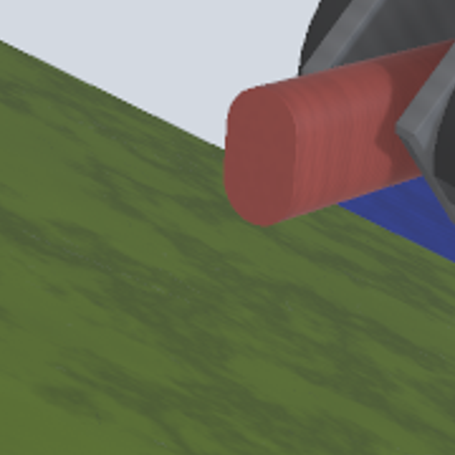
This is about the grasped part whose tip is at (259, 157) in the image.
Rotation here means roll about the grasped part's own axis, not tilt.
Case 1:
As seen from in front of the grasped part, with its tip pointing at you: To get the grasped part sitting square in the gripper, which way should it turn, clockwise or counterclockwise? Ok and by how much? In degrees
15° clockwise
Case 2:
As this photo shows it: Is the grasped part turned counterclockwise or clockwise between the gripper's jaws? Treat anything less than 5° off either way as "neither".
counterclockwise
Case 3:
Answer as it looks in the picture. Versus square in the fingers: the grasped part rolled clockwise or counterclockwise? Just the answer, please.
counterclockwise
